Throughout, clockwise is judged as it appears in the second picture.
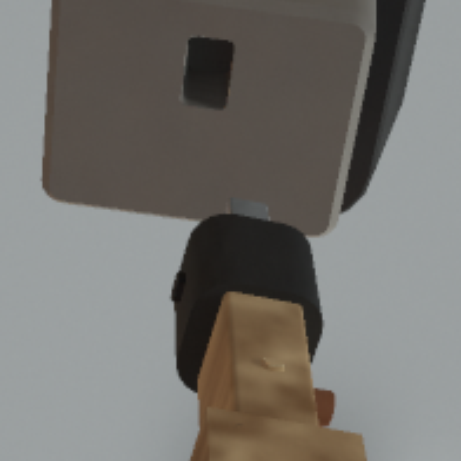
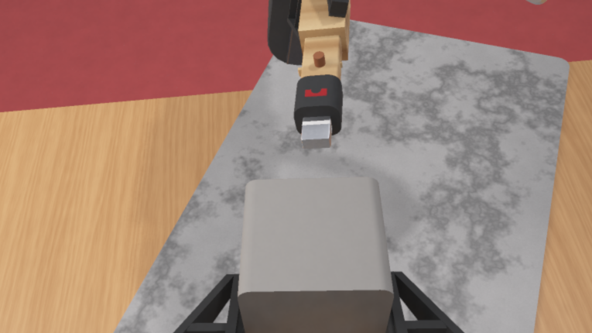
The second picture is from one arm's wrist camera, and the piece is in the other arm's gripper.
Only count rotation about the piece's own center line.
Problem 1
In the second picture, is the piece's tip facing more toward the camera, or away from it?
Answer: toward

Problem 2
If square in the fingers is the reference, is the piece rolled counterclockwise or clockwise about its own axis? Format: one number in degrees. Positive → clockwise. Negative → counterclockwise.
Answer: -17

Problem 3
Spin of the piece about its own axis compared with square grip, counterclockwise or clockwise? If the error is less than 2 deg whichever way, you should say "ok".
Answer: counterclockwise
